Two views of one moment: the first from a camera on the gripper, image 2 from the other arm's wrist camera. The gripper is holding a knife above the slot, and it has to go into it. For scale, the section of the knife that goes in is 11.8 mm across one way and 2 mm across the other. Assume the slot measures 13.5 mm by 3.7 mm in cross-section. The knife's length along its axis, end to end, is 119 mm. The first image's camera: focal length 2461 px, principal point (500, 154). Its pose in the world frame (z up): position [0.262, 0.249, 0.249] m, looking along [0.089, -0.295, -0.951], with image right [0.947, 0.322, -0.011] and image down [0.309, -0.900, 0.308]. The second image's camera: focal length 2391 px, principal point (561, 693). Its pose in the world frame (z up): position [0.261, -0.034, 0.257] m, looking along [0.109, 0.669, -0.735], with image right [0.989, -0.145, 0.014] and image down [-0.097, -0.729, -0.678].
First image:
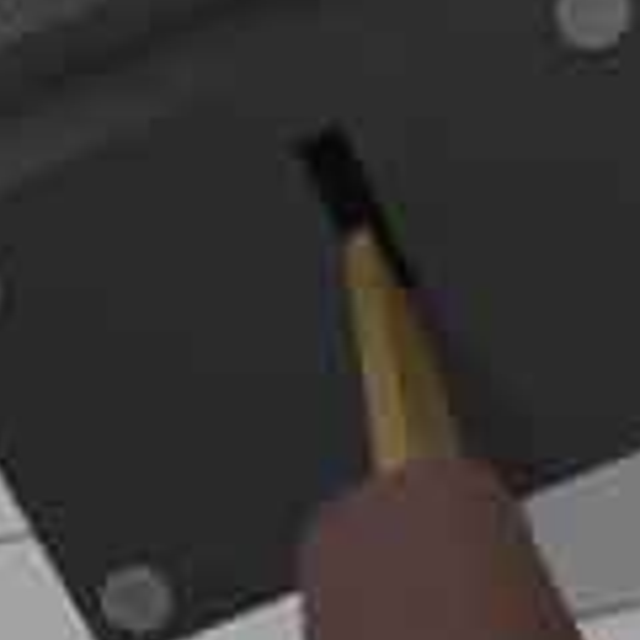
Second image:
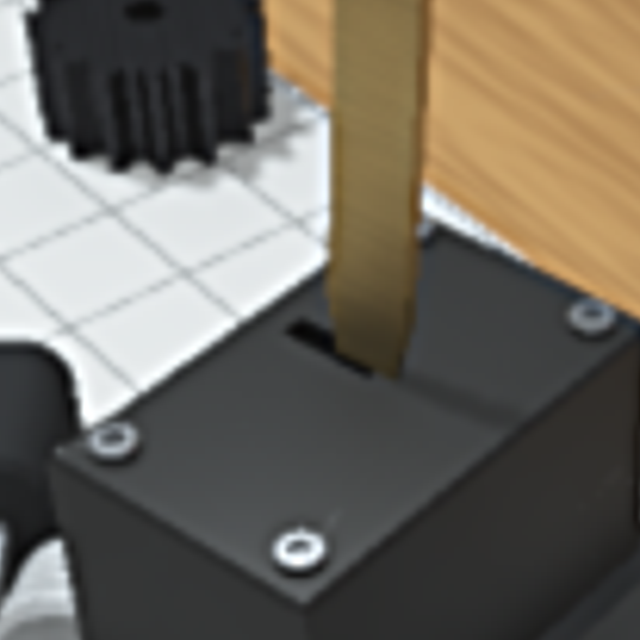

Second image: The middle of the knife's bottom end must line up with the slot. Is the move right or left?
Left

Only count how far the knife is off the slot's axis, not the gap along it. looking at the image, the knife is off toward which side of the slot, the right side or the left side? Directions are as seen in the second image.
the right side

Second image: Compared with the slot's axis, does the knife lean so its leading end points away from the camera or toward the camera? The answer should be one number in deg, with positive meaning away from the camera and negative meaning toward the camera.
-6

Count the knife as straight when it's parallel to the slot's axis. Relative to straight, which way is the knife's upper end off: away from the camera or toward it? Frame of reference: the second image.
Its upper end is off away from the camera.

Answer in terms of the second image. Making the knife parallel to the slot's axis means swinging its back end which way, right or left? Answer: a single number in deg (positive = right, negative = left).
-5

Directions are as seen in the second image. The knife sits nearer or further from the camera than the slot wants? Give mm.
Nearer, 3.9 mm.
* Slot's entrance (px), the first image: (356, 214)
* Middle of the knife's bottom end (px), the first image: (386, 278)
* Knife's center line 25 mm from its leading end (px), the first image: (408, 392)
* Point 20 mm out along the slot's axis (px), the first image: (336, 314)
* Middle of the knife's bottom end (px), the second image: (368, 364)
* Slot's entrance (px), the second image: (334, 347)
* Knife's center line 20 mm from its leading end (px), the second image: (374, 213)
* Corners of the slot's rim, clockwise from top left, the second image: (281, 331), (302, 316), (388, 362), (367, 378)
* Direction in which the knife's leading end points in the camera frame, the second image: [-0.09, 0.75, 0.66]
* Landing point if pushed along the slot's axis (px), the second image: (368, 366)
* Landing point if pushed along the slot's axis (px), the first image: (386, 277)

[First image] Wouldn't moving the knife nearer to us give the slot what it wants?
Yes
